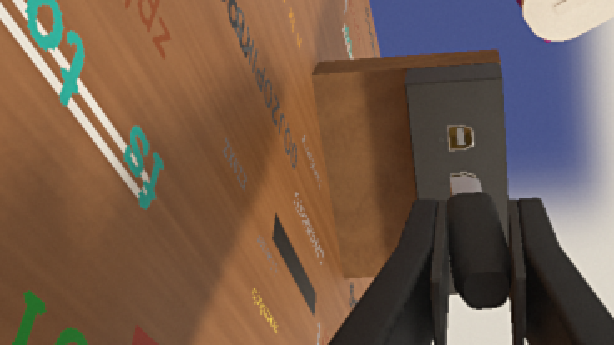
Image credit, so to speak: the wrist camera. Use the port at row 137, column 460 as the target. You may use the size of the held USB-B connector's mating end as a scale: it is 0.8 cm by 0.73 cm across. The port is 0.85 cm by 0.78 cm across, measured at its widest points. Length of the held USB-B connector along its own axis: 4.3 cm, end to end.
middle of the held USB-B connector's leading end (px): x=464, y=190
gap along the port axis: 67.7 mm
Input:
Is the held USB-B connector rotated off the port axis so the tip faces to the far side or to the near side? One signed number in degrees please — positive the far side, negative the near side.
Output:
0
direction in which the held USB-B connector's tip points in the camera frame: [-0.10, -0.39, 0.92]
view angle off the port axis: 24°
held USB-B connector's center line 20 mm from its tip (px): x=473, y=231
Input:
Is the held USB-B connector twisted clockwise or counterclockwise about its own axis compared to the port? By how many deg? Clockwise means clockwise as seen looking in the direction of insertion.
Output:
clockwise, 3°
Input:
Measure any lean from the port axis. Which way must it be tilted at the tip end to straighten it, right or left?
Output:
right
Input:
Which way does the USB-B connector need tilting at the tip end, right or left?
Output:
Right
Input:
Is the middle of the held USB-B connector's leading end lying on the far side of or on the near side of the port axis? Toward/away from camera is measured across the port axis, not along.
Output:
near side
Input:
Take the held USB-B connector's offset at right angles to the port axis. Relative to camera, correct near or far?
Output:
Far
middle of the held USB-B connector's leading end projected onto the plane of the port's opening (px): x=461, y=96
